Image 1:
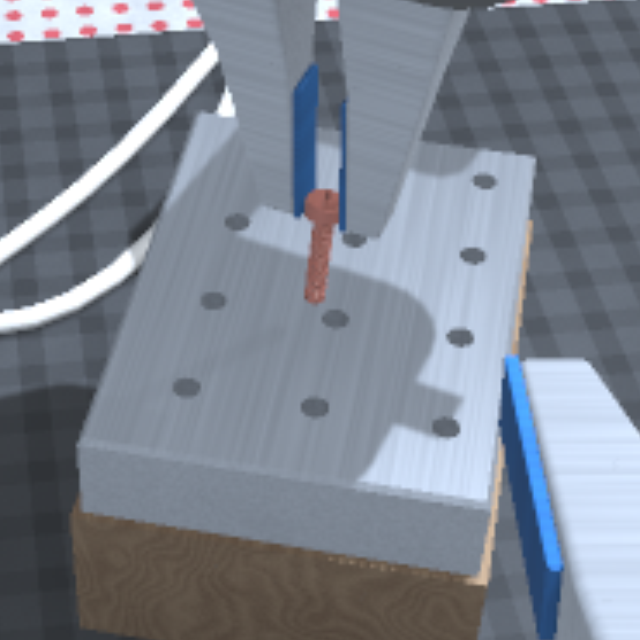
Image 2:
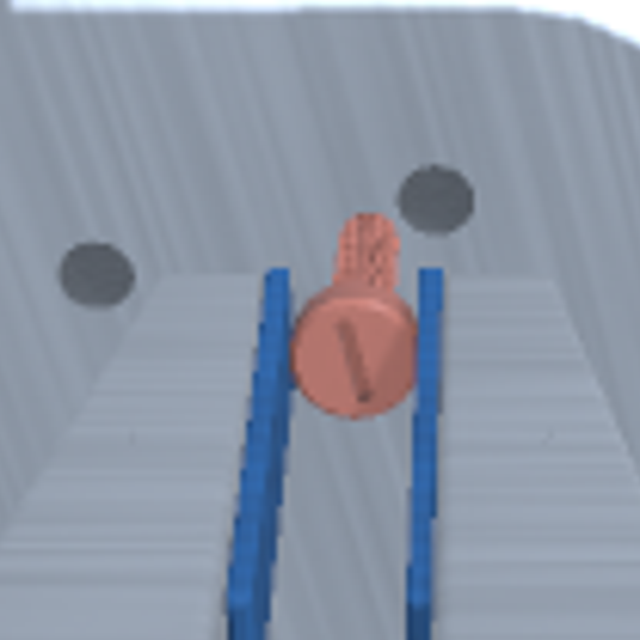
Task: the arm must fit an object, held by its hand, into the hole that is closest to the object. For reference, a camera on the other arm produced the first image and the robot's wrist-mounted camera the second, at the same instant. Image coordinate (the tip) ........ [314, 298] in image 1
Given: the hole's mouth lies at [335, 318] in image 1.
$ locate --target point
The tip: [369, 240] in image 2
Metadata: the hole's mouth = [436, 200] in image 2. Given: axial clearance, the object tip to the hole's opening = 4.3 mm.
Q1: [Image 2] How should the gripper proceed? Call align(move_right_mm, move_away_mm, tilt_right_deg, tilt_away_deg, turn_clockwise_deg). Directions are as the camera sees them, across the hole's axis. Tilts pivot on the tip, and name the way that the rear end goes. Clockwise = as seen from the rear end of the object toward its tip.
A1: align(4.2, -1.1, 0, 8, 0)
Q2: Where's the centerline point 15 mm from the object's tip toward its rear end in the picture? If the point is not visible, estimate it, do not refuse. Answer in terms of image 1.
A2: [322, 232]
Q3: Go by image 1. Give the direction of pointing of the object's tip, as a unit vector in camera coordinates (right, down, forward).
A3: [-0.08, 0.77, 0.63]
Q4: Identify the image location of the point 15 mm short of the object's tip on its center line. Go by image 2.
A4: [359, 318]
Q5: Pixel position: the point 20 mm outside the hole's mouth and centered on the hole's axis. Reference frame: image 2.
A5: [430, 342]
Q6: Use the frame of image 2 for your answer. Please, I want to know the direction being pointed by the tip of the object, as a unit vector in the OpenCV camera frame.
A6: [0.02, -0.35, 0.94]
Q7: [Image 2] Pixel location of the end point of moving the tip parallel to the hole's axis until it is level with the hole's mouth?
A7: [371, 211]
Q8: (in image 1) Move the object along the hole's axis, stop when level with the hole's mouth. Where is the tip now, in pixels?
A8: [313, 314]
